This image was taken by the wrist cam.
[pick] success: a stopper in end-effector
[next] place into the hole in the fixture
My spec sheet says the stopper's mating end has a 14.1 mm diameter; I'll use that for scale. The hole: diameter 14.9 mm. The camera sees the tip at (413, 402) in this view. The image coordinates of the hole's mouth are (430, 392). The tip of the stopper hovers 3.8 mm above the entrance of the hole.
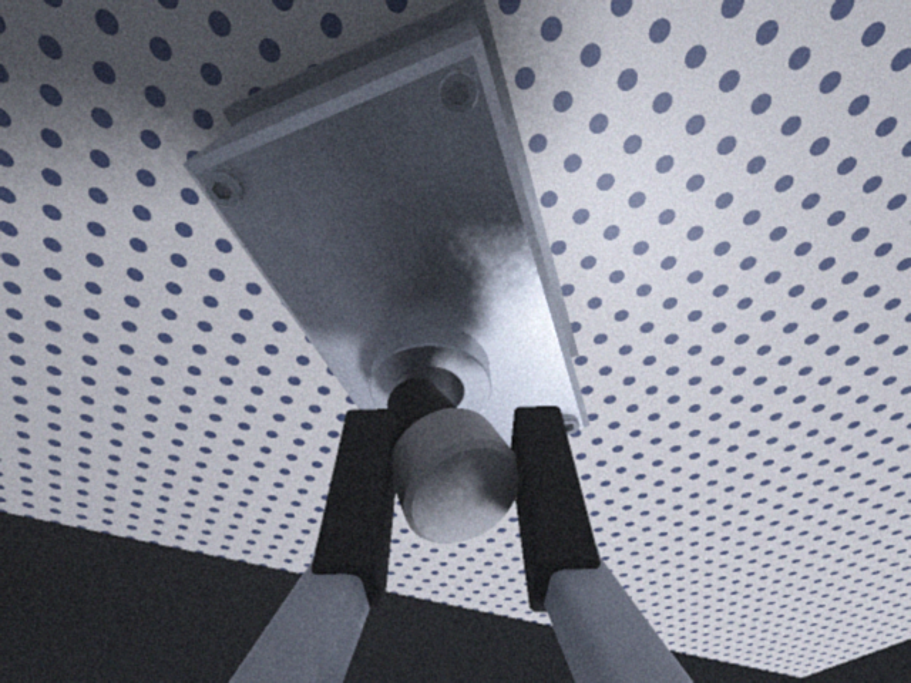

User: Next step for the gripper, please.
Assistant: Tilt the stopper's rear end 18 deg left and 17 deg to the far side, pivoting on its tip. Move the stopper 3.5 mm right and 0.5 mm to the far side. Then slide it straight in.
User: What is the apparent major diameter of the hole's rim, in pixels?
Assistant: 69 px
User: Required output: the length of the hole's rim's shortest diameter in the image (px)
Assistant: 49 px
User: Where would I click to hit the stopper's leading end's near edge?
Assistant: (412, 378)
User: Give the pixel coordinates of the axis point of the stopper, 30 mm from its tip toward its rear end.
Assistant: (466, 495)
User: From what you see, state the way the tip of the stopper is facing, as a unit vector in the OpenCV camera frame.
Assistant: [-0.35, -0.37, 0.86]
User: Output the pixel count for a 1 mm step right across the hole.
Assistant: 4.6
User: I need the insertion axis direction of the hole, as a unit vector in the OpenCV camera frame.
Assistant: [-0.02, -0.62, 0.78]
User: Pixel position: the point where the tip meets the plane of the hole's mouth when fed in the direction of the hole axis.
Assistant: (414, 389)
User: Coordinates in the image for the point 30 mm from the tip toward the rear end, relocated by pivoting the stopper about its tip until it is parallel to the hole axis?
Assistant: (403, 538)
